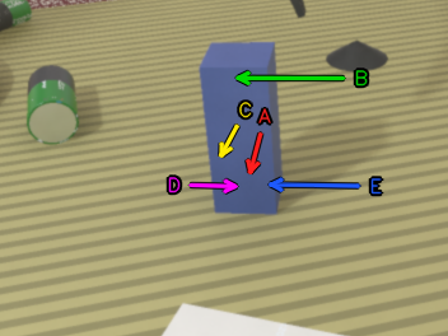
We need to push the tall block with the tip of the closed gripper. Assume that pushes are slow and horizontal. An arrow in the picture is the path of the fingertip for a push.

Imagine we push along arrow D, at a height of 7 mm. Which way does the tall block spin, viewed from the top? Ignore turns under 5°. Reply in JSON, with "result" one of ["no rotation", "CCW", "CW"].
{"result": "no rotation"}
